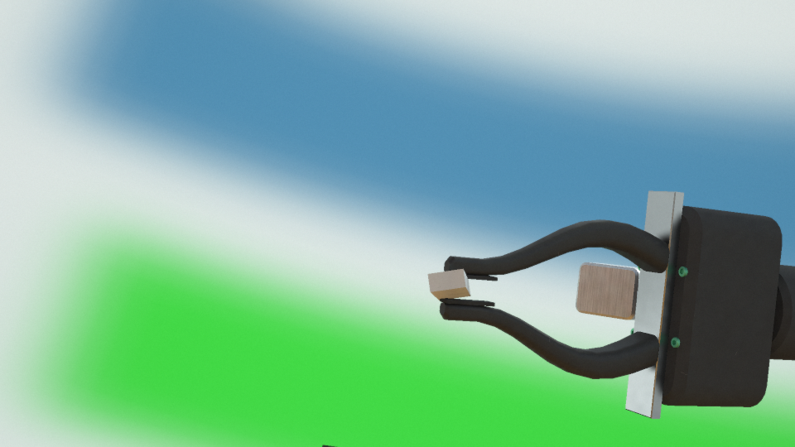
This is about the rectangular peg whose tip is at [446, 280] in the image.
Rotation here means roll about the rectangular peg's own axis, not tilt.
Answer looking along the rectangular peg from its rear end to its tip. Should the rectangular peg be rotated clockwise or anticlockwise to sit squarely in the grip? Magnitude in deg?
anticlockwise, 15°
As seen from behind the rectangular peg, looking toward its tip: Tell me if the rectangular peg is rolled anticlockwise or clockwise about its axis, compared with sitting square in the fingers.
clockwise
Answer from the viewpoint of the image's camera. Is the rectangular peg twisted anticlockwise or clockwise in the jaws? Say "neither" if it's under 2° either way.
anticlockwise
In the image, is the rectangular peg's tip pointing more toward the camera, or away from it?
toward
